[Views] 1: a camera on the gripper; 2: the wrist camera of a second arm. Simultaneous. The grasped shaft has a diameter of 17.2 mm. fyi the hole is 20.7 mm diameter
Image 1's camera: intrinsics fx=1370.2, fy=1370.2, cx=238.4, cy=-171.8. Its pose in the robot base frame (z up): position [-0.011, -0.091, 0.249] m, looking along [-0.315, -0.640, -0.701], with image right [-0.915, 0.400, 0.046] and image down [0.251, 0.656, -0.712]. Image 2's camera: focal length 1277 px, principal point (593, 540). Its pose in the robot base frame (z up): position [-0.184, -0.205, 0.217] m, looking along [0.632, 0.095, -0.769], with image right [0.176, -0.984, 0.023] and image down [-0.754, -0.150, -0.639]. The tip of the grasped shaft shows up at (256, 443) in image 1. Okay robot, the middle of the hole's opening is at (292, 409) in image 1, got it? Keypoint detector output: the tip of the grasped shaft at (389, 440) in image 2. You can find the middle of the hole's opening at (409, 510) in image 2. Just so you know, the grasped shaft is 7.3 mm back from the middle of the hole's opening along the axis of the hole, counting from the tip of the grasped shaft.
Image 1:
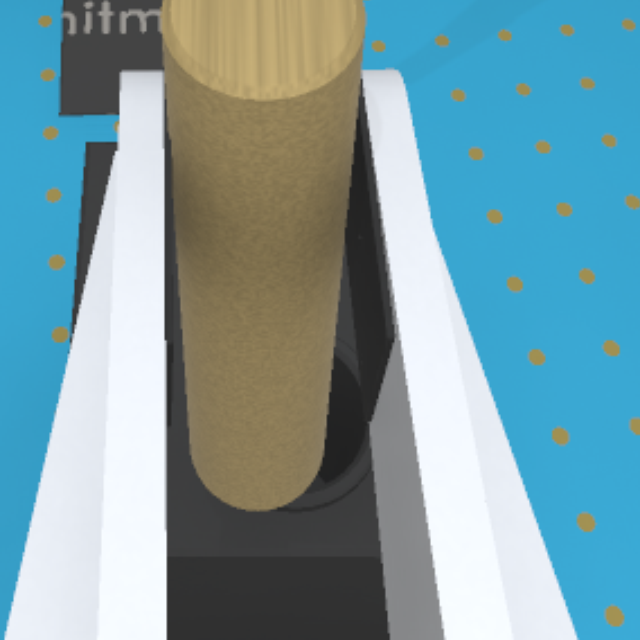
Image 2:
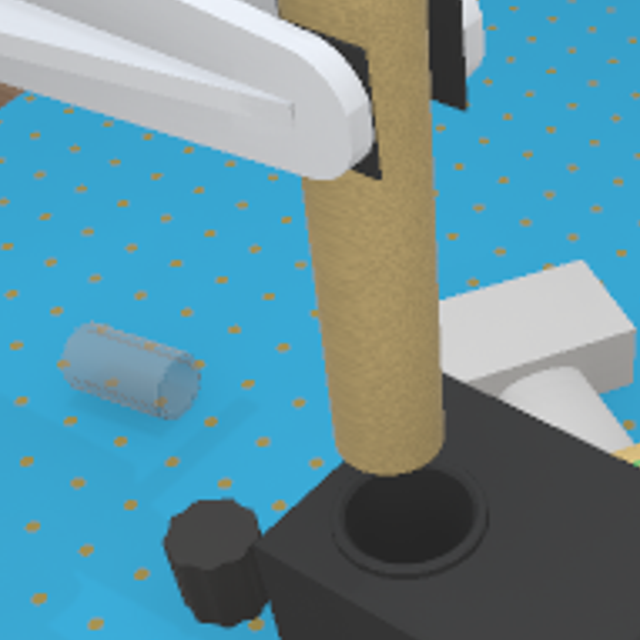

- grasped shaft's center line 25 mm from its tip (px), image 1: (258, 355)
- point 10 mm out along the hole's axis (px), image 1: (297, 377)
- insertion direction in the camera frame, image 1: [-0.05, 0.71, 0.70]
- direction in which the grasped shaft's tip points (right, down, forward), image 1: [0.00, 0.72, 0.69]
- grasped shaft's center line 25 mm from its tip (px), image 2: (379, 316)
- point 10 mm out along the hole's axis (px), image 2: (403, 468)
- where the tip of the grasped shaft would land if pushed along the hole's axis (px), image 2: (394, 471)
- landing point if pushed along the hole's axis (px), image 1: (253, 465)

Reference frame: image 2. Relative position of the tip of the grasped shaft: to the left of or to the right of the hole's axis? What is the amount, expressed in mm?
2 mm left

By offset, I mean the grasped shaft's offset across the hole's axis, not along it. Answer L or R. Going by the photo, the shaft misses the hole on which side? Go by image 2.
L

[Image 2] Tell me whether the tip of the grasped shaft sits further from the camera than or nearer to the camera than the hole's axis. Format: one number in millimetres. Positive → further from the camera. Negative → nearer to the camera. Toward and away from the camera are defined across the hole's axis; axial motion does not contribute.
9

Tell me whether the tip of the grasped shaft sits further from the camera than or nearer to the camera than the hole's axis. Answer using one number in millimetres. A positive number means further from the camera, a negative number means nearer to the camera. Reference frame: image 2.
9

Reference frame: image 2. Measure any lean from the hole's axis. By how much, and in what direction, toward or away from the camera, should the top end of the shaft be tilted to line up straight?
1.6° toward the camera

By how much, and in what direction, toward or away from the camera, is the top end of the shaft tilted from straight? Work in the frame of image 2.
1.6° away from the camera

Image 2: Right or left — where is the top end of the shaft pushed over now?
It is pushed over to the right.

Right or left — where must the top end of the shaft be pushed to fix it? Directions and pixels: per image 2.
It must be pushed to the left.
